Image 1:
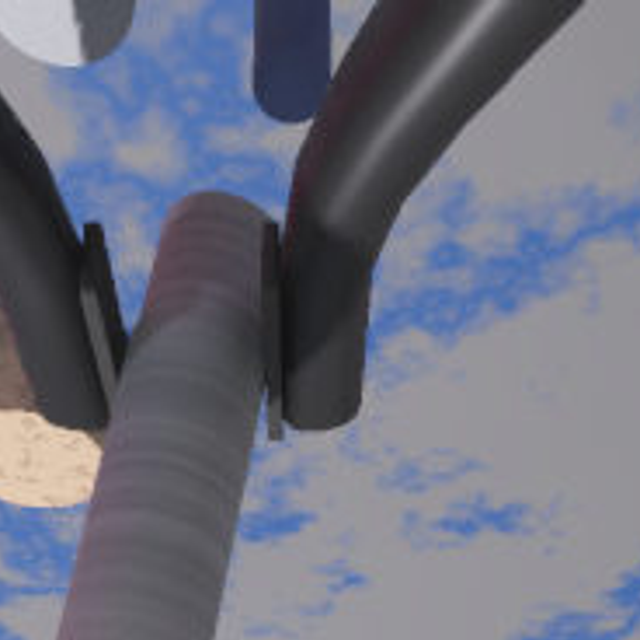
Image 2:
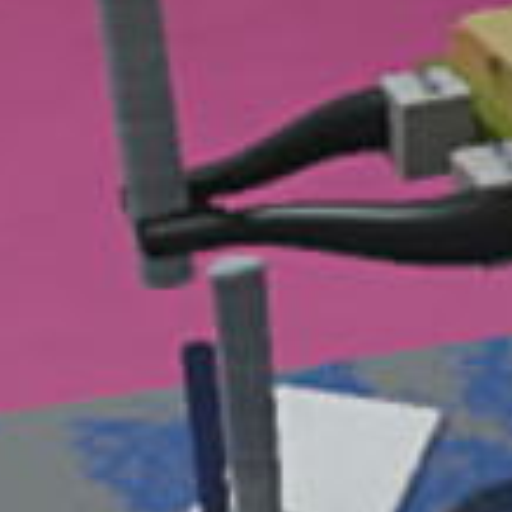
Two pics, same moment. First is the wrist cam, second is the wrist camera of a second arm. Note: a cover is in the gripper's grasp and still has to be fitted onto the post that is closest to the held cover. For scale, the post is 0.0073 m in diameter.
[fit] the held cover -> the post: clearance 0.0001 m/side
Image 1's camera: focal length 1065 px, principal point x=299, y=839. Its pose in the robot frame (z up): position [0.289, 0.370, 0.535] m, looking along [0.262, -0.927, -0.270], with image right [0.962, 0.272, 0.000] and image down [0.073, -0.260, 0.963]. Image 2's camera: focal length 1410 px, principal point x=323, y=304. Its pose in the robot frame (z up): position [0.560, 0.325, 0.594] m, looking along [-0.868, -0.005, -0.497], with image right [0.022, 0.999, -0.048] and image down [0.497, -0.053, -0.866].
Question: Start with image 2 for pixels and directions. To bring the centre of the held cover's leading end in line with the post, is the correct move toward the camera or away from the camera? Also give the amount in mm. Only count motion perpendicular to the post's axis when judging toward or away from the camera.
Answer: toward, 5.5 mm
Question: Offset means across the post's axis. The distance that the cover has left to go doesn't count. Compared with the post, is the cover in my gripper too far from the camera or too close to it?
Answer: It's too far from the camera.
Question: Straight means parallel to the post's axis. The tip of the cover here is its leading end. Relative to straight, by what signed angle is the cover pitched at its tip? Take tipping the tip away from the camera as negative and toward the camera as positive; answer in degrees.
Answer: +9°
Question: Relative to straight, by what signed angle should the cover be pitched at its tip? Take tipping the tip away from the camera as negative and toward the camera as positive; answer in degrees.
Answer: -9°
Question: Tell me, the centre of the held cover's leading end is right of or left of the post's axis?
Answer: left
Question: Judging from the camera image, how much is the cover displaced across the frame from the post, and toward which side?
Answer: 4.5 mm toward the left
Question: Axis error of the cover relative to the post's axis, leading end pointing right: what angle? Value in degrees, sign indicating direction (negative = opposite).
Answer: 1
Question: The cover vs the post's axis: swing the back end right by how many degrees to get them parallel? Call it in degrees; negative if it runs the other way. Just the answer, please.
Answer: 1
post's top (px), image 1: x=292, y=87
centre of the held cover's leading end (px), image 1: x=225, y=242
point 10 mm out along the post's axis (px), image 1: x=292, y=174
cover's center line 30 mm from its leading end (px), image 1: x=161, y=529
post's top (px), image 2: x=198, y=349
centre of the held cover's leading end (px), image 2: x=168, y=279
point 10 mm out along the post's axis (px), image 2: x=193, y=307
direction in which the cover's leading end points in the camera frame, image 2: [0.09, 0.93, 0.35]
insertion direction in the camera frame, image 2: [0.05, 0.87, 0.50]
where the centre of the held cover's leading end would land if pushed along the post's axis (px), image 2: x=174, y=338
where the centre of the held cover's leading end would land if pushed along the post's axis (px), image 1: x=228, y=123
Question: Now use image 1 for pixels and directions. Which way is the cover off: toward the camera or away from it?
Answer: Away from the camera, 3.9 mm.
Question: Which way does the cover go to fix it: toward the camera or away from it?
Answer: Toward the camera, 3.9 mm.
